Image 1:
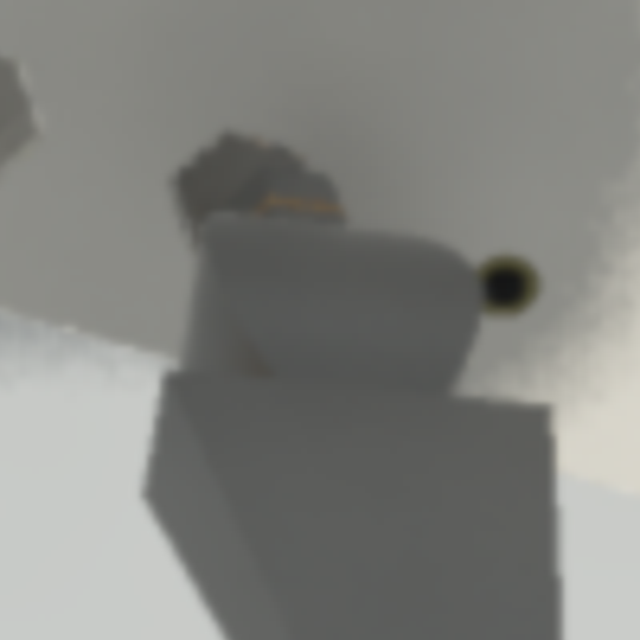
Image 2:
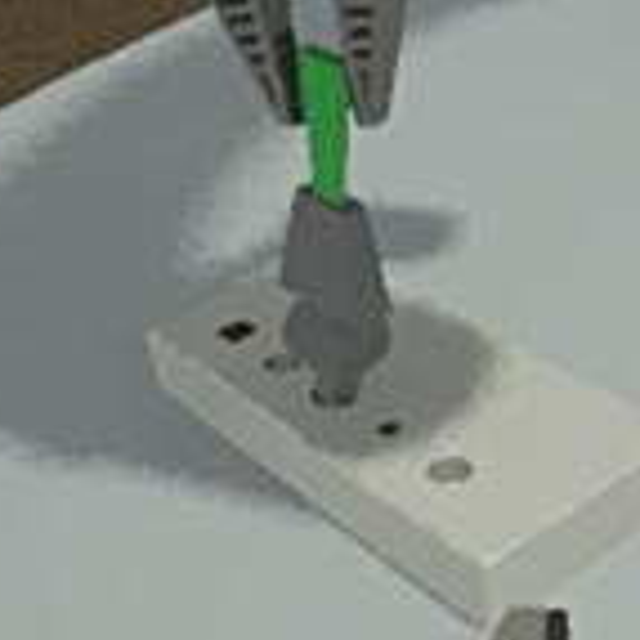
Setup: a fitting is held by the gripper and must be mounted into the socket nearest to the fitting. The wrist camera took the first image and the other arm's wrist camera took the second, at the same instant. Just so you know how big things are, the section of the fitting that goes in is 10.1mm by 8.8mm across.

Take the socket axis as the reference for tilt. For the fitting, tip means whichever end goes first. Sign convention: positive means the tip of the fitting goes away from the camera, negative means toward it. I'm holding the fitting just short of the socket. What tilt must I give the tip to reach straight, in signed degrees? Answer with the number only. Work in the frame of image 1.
3
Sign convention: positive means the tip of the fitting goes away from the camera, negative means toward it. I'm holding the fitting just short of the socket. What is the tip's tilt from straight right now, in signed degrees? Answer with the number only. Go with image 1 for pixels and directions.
-3
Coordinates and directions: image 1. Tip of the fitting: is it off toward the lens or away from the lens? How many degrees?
Toward the lens, 3°
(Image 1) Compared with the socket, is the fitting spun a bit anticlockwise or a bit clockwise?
anticlockwise
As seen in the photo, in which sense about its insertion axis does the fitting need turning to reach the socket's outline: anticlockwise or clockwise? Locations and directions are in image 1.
clockwise
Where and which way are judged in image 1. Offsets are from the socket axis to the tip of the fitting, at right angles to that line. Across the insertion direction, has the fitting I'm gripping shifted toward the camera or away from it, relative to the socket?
It has shifted away from the camera.
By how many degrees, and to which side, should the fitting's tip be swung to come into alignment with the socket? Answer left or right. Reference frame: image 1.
8 degrees, right
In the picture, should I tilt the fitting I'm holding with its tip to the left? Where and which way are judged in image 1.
No
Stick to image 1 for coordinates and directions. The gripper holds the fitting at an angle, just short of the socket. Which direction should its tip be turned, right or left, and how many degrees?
Right, 8 degrees
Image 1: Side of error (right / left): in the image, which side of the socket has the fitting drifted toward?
Right
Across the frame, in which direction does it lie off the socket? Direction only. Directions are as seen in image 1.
right
